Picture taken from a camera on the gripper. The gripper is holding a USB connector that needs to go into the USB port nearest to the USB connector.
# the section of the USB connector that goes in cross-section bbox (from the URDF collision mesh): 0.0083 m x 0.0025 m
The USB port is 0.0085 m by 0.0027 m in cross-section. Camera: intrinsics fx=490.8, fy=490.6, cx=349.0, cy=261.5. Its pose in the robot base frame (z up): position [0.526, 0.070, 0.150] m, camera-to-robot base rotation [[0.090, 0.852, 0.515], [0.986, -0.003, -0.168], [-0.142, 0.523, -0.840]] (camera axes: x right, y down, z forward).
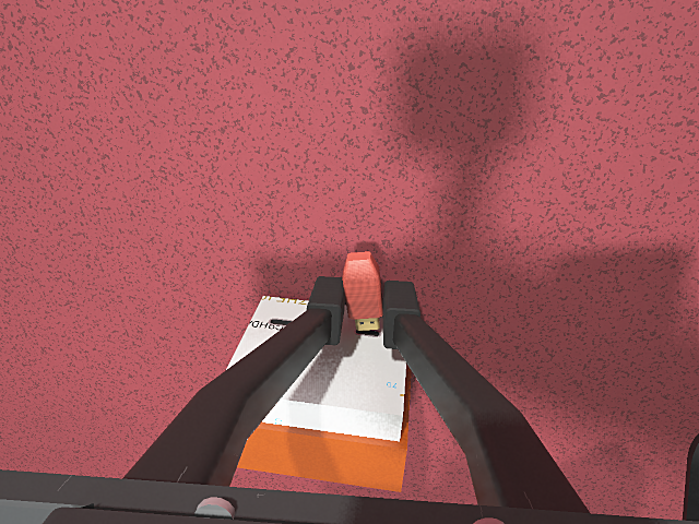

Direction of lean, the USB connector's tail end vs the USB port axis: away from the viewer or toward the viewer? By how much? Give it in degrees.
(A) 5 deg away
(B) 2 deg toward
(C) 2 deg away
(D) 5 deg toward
C

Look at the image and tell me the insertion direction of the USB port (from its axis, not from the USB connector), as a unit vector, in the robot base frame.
[0.99, -0.12, 0.00]

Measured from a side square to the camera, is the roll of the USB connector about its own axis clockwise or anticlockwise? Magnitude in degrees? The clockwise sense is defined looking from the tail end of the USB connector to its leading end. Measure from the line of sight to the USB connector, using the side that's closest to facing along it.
Clockwise, 6 deg

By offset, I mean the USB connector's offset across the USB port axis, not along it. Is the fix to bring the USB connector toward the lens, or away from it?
Away from the lens, 1 mm.

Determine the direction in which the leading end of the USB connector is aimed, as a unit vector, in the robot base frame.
[1.00, 0.03, 0.03]
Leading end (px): (368, 328)
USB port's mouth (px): (367, 332)
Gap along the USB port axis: 3 mm
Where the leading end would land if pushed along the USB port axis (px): (367, 335)
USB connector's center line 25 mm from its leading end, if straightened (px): (372, 267)
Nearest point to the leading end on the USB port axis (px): (368, 325)
